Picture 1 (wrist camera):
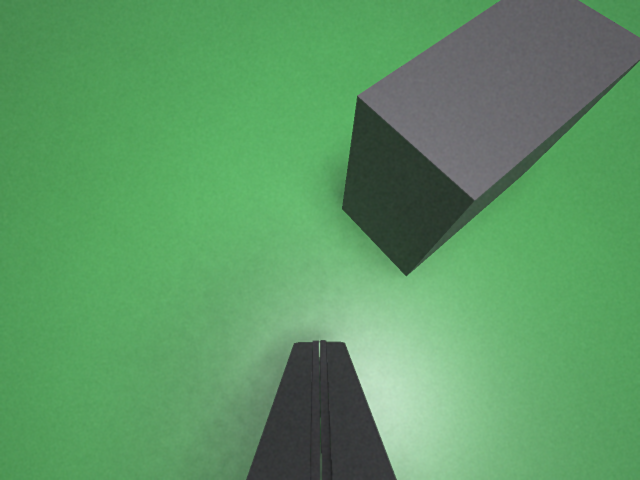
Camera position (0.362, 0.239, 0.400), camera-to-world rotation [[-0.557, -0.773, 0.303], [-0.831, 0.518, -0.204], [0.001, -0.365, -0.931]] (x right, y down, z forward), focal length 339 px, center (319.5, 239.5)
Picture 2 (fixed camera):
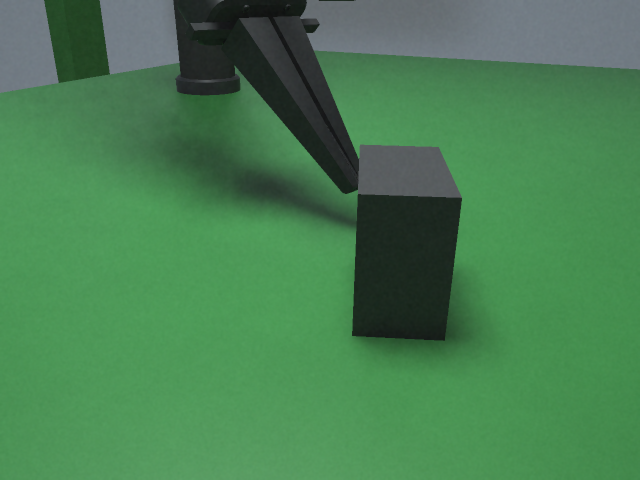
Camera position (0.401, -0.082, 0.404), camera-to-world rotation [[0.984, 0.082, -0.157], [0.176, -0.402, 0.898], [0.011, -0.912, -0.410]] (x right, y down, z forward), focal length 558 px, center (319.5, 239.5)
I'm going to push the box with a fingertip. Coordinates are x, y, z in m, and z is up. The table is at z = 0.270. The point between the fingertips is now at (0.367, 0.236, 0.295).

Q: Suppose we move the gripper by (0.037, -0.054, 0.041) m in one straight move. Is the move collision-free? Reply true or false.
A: false

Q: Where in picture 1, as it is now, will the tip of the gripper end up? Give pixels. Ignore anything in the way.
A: (418, 83)

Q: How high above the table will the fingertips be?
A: 0.066 m
